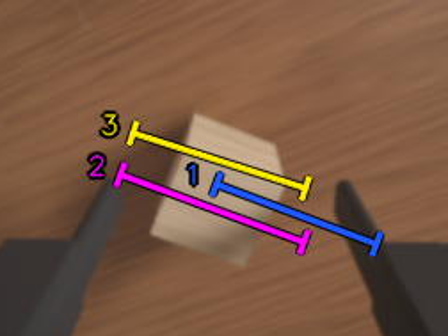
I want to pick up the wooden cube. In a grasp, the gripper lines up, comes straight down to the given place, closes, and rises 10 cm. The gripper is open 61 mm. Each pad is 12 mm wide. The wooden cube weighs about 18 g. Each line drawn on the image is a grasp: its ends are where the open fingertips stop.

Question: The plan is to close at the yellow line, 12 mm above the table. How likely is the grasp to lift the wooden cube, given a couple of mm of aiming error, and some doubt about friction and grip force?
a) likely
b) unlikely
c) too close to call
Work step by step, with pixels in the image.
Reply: Open fingertips: (133, 133) and (305, 188)
Way in: clear.
The fingers overlap it by 19 mm from their tips.
Width at the pads: 30 mm
Once gripped, the pads press on it head-on.
Weight: about 18 g
Center of mass: (217, 185), 7 mm horizontally from the middle of where it's gripped
The pads can hold that.
Answer: a
